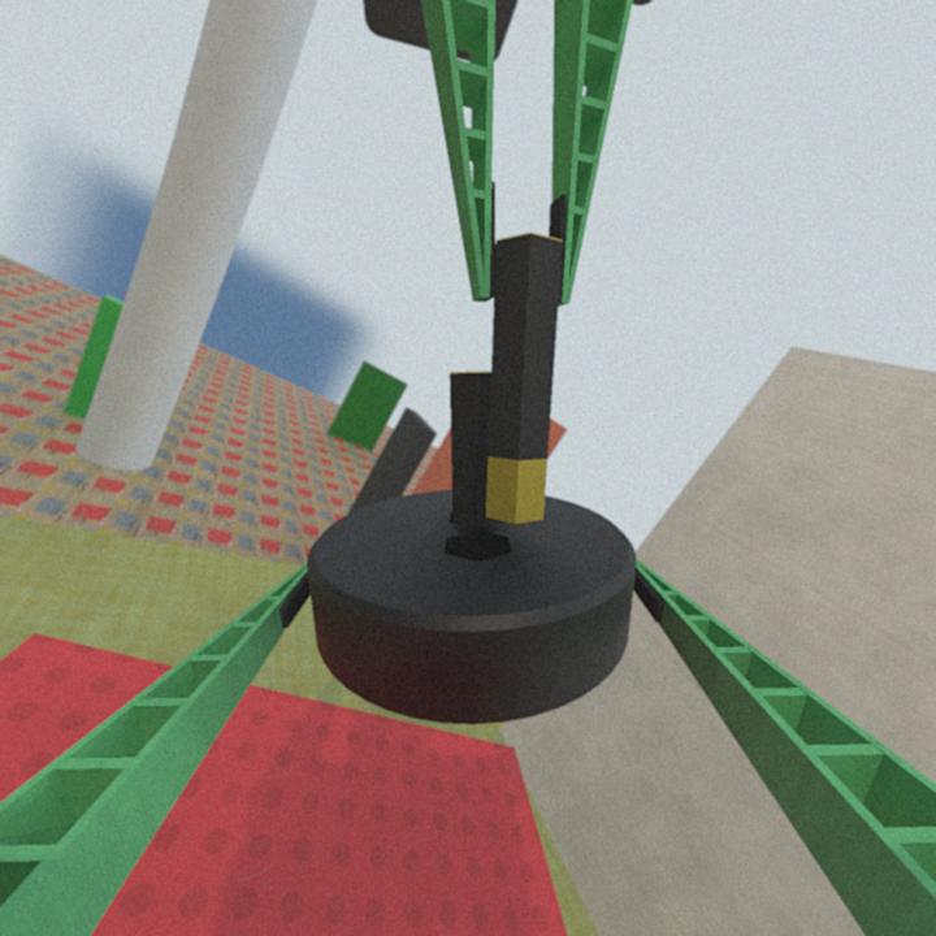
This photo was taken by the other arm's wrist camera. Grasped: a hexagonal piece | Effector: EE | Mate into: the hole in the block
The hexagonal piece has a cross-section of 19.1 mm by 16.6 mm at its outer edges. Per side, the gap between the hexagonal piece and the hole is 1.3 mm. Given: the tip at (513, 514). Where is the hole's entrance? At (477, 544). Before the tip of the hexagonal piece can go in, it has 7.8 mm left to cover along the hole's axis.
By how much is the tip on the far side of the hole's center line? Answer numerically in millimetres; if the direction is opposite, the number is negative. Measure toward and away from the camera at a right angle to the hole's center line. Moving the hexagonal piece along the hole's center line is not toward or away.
5.0
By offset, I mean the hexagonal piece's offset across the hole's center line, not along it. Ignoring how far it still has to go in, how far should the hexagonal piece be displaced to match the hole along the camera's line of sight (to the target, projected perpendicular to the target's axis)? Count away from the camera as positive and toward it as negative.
-5.0 mm
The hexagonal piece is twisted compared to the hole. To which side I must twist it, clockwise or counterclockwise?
Counterclockwise
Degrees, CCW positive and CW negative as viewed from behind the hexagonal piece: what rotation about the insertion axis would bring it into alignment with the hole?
4°
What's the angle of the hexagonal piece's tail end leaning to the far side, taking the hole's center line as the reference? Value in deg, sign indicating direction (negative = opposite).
1
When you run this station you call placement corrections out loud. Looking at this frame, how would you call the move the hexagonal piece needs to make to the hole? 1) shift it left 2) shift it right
1
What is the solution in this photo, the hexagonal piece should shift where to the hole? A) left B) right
A
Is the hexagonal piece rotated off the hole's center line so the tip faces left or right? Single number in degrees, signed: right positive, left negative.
-2
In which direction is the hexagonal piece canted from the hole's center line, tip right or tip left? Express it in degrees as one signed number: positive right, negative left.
-2
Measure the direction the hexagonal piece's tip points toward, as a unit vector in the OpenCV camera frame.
[-0.03, 0.97, 0.22]
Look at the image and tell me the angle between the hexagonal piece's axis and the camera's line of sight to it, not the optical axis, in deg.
72
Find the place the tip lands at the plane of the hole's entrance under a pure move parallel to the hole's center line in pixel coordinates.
(513, 538)
